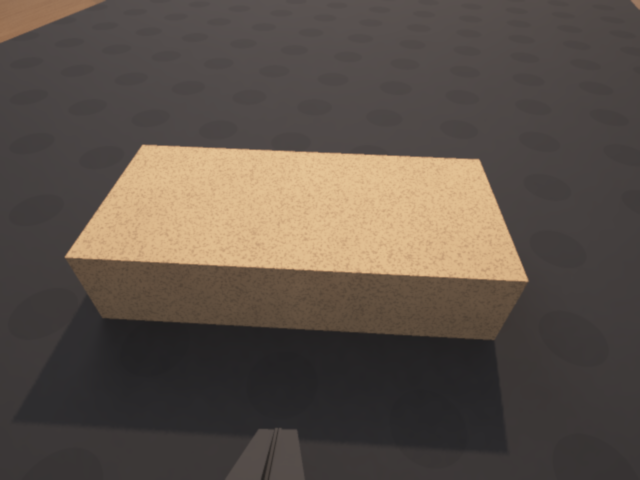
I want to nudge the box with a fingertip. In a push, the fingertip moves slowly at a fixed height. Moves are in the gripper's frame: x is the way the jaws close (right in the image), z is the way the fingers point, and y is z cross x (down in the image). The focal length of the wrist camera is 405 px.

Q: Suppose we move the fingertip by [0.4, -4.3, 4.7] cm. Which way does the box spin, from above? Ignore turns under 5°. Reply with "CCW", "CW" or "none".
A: none

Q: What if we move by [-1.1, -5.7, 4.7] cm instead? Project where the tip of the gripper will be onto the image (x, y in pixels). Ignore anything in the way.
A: [262, 231]
